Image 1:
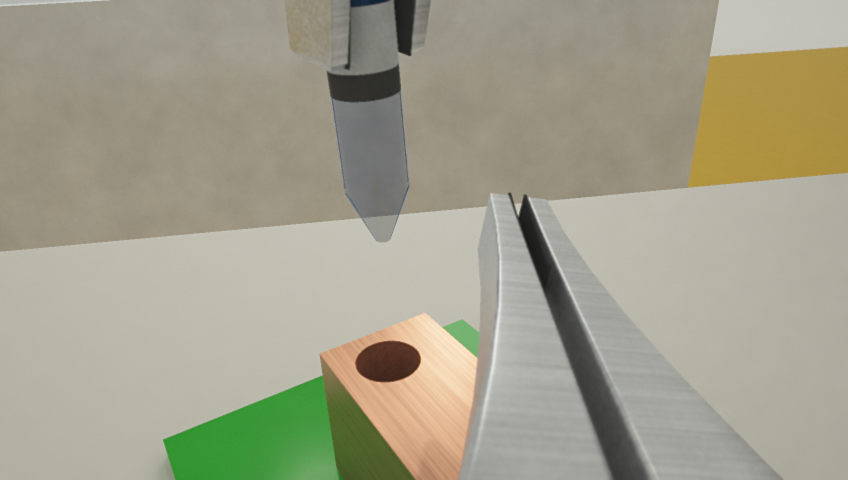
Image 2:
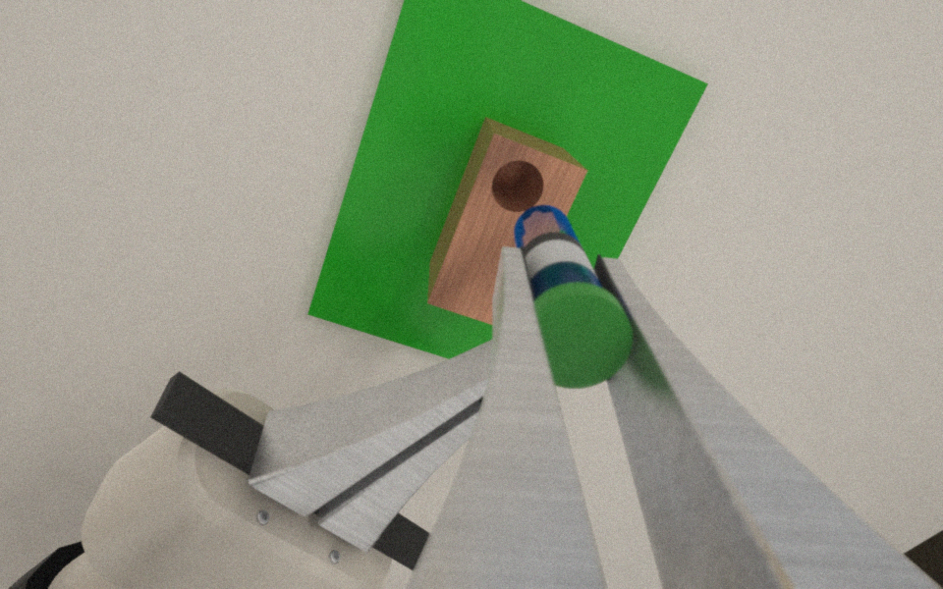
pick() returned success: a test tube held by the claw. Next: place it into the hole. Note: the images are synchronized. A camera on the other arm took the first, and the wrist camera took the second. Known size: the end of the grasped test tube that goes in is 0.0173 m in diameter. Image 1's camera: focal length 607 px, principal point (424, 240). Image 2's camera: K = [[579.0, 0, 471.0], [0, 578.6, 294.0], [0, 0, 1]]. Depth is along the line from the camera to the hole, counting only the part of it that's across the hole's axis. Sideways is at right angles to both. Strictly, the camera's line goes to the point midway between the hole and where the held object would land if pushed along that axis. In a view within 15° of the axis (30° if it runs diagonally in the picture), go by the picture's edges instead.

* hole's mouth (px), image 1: (388, 360)
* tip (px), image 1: (383, 238)
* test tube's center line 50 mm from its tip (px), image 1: (361, 56)
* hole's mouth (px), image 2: (517, 186)
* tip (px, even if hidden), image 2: (537, 217)
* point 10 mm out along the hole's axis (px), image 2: (520, 192)
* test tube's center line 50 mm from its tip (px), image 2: (556, 276)
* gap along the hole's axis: 41.7 mm
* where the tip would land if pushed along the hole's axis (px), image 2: (521, 187)
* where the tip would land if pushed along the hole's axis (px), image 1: (392, 358)
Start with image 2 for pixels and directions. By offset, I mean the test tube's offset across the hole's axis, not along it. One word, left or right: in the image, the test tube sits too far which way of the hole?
right
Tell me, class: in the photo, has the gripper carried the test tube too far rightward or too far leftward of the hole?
It has carried it too far rightward.
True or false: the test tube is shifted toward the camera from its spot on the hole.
False
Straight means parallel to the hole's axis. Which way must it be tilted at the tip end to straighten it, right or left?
left
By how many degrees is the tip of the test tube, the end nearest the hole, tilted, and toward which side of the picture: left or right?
3° to the right
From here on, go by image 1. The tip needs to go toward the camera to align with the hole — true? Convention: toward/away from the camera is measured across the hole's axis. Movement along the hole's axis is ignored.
yes
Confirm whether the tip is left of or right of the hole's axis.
right
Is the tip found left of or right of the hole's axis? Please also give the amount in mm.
right, 1.5 mm
